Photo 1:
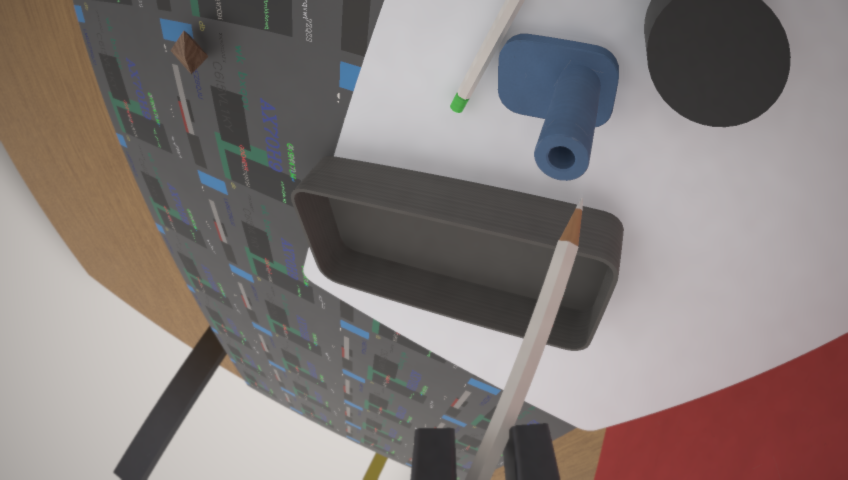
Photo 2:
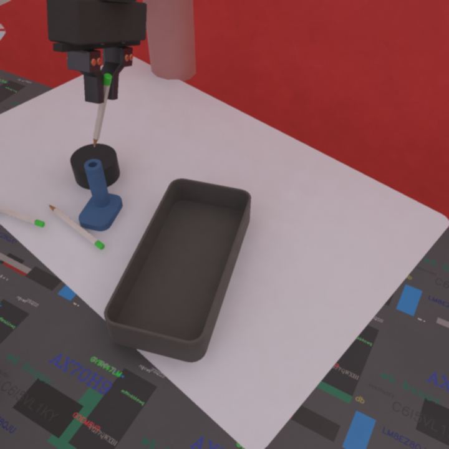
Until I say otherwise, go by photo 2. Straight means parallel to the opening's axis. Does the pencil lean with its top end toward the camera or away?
toward
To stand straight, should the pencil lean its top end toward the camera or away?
away
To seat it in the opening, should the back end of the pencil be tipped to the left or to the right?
left
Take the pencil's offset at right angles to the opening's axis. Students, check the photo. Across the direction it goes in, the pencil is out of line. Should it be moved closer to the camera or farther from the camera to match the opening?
Closer
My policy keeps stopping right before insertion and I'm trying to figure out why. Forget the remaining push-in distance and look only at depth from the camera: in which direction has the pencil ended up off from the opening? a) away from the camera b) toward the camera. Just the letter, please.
a
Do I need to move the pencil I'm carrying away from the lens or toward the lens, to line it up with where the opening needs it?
I need to move it toward the lens.
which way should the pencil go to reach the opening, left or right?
left
